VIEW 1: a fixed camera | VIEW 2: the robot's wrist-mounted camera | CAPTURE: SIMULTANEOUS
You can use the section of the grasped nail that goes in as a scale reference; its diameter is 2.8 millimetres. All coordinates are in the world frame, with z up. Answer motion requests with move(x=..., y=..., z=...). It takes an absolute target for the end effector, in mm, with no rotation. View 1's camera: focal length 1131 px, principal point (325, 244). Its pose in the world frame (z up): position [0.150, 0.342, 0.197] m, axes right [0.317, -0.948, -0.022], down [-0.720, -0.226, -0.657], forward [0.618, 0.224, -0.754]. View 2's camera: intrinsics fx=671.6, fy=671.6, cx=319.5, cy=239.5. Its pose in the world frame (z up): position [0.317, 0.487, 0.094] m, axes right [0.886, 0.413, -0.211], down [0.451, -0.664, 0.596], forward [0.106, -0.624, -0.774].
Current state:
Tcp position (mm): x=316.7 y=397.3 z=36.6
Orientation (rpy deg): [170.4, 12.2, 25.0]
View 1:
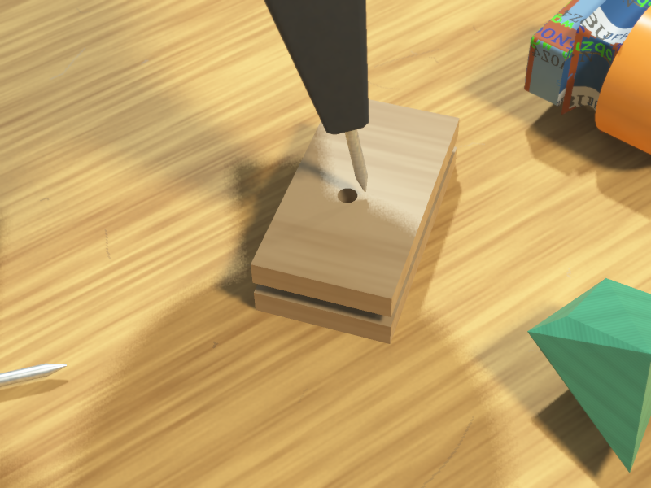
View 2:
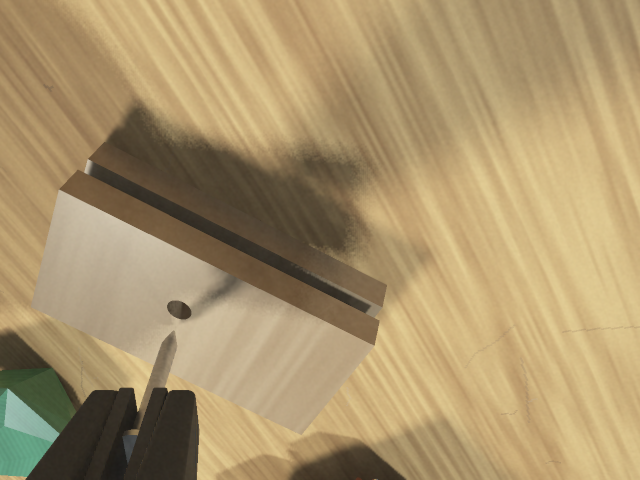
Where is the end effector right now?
x=316.7 y=397.3 z=36.6
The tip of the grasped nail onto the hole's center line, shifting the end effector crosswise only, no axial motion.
move(x=315.9, y=401.1, z=36.6)
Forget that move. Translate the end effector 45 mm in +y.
move(x=316.7, y=442.3, z=36.6)
